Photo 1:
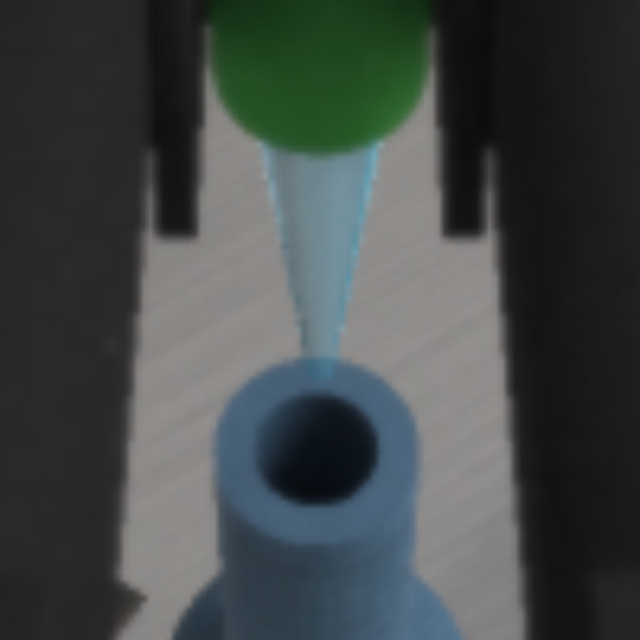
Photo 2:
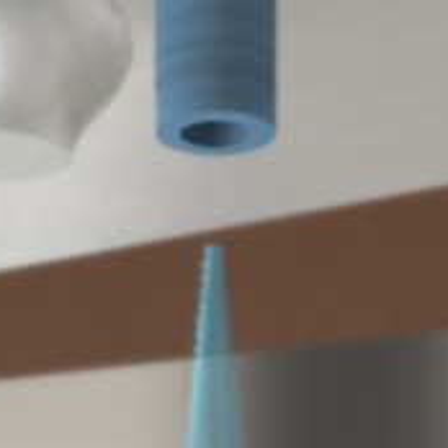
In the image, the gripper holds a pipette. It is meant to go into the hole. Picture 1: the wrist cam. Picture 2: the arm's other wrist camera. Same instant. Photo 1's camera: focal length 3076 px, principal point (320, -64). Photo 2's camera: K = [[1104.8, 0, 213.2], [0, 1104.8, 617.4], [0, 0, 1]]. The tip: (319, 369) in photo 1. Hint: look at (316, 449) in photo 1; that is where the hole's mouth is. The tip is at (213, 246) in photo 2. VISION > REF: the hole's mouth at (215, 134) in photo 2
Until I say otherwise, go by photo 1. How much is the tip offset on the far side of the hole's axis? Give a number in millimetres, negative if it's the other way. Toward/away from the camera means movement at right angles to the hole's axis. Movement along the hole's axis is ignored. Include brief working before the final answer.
Photo 1: tip at (319, 369), hole at (316, 449)
Photo 2: tip at (213, 246), hole at (215, 134)
Let g be the gap along the axis, d the offset away from photo 1's camera, and s the offset to the right in photo 1
s ≈ 0.3 mm
In photo 1 it looks 5.7 mm out along the axis: 0.45 g + 0.89 d = 5.7
In photo 2 it looks 13.4 mm out along the axis: 0.94 g + 0.34 d = 13.4
Solving: g = 14.6 mm, d = -1.0 mm
Answer: -1.0

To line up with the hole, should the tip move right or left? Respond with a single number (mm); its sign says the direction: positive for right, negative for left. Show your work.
Tip at (319, 369), hole at (316, 449)
Gap along the axis ≈ 14.6 mm
Pushed straight in, it lands at (319, 461)
Its miss has a component of 3.5 px right
Scale that way ≈ 13.22 px/mm
Offset = 3.5 / 13.22 = 0.3 mm
Answer: -0.3
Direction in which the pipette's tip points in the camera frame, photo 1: [0.00, 0.59, 0.81]
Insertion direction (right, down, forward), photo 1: [0.00, 0.59, 0.81]
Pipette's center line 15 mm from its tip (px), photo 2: (213, 363)
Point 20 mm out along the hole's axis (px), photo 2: (215, 291)
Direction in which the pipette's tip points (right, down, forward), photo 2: [0.00, -1.00, -0.07]
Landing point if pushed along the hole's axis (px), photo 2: (213, 131)

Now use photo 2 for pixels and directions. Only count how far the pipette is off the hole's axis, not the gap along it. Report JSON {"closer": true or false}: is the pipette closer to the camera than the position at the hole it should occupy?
{"closer": true}

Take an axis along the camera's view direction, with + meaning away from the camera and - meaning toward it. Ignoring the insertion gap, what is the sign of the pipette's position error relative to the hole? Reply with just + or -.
-

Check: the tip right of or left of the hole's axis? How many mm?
Left, 0.3 mm
